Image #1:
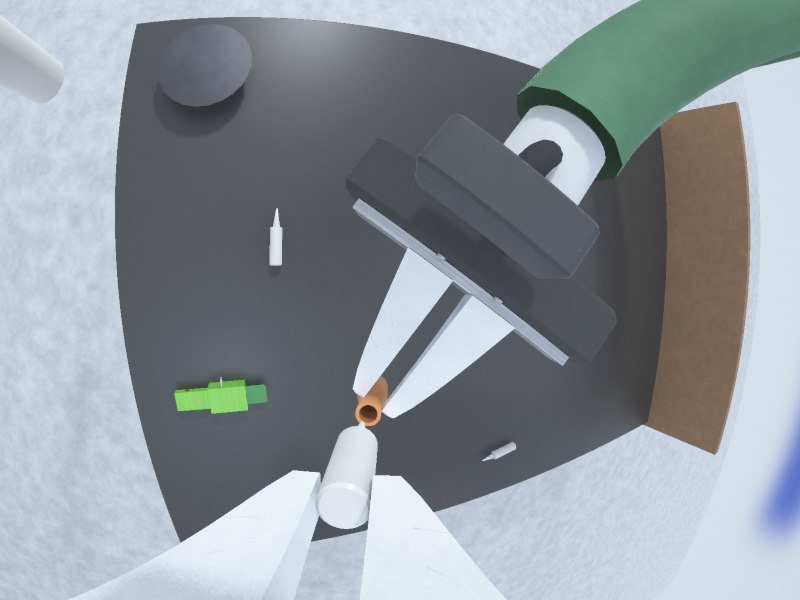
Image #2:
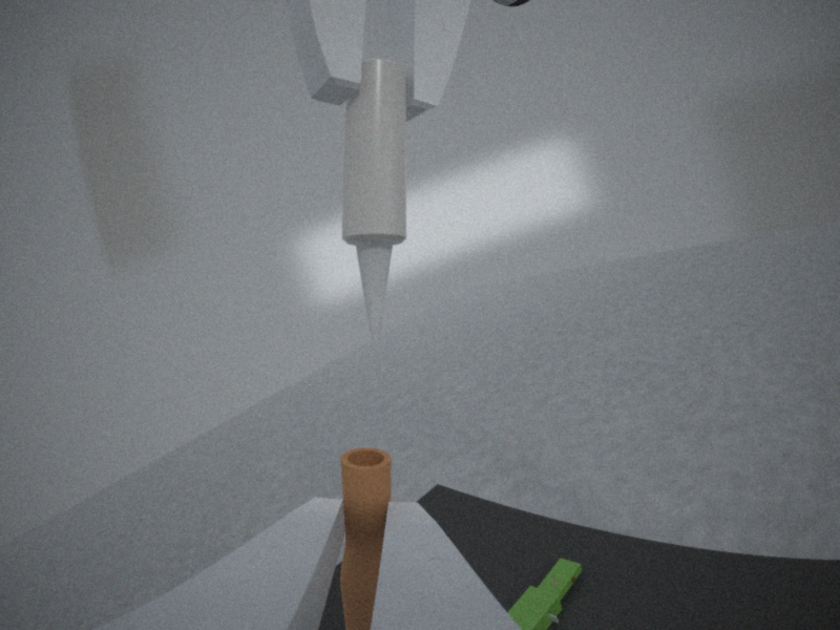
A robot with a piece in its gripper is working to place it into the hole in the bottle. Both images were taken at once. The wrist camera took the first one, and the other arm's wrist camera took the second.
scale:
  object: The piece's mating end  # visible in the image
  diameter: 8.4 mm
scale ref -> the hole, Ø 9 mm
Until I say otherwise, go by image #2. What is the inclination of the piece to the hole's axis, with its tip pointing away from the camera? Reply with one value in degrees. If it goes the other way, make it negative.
-3

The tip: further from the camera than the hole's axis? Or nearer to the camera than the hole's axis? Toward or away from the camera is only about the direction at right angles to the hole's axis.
Nearer

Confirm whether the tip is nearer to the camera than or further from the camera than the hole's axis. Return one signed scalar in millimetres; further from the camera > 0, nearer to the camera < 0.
-2.8

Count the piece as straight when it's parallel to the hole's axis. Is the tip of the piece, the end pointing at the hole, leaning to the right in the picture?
Yes

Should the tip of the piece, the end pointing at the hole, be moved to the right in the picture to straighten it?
No
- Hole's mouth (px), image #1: (368, 414)
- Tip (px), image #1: (362, 423)
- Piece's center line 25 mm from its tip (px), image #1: (356, 447)
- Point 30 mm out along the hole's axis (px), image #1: (363, 432)
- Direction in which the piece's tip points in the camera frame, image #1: [-0.02, -0.02, 1.00]
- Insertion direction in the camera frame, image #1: [-0.02, 0.04, 1.00]
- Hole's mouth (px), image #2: (365, 458)
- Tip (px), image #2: (375, 341)
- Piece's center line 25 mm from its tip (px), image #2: (374, 228)
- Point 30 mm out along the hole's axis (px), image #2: (364, 338)
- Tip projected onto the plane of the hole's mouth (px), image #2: (376, 463)
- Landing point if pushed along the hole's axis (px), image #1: (366, 406)

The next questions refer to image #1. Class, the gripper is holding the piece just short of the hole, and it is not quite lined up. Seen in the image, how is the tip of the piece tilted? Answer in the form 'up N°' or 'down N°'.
up 4°

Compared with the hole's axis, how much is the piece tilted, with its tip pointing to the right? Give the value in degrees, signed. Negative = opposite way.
0
